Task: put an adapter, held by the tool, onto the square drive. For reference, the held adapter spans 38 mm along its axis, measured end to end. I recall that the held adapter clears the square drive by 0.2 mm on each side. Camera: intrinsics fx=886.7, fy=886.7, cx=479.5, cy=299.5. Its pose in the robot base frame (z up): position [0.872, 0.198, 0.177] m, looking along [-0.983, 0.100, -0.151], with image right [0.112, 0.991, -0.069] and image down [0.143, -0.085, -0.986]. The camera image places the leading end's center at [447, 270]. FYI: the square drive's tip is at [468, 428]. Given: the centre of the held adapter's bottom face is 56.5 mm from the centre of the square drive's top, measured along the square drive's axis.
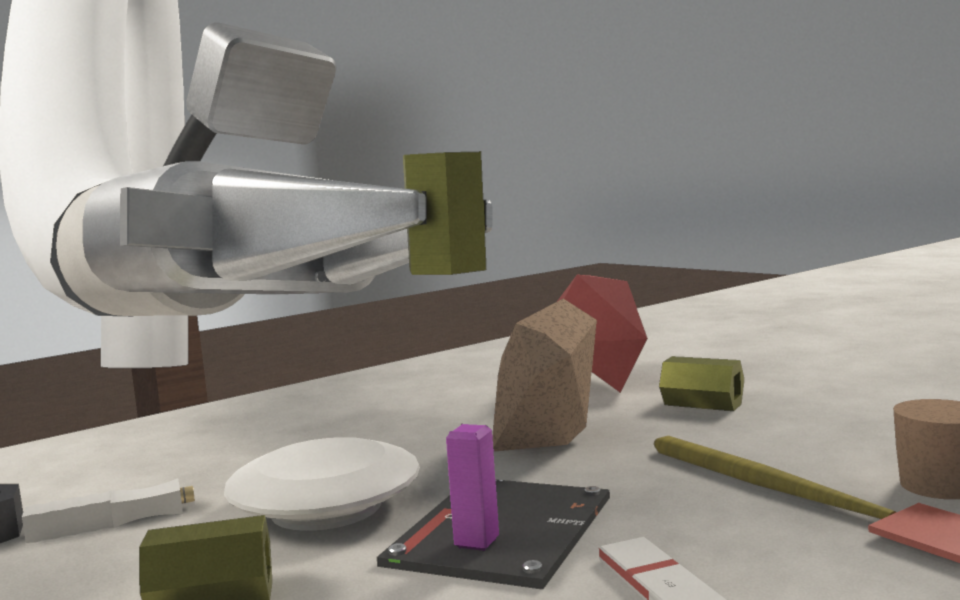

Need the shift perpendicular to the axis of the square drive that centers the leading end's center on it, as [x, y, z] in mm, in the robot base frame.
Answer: [-6.1, 3.7, 0.0]
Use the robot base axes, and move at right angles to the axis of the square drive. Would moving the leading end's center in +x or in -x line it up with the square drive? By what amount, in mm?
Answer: -x, 6 mm
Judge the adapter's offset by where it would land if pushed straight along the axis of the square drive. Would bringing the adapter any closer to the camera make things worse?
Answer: Yes
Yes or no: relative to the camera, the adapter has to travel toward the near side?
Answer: No
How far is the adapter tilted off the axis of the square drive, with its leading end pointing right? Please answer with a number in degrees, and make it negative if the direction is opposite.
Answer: -1
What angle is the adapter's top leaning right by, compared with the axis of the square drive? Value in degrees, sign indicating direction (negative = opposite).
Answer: 1
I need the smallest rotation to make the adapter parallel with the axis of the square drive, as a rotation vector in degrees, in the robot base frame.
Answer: [1, 1, 0]
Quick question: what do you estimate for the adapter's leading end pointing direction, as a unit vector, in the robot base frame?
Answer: [0.01, -0.02, -1.00]
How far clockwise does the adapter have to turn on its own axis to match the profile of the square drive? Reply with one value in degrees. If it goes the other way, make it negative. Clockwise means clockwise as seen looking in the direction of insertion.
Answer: 1
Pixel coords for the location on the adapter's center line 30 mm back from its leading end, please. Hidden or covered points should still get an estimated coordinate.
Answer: [442, 179]
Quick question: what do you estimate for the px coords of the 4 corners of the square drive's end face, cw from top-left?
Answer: [448, 431], [461, 423], [488, 424], [476, 433]
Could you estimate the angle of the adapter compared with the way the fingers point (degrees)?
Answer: 94°
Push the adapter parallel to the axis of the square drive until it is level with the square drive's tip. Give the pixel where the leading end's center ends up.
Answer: [459, 434]
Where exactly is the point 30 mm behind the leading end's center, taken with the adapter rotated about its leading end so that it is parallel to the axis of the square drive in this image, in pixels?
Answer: [440, 179]
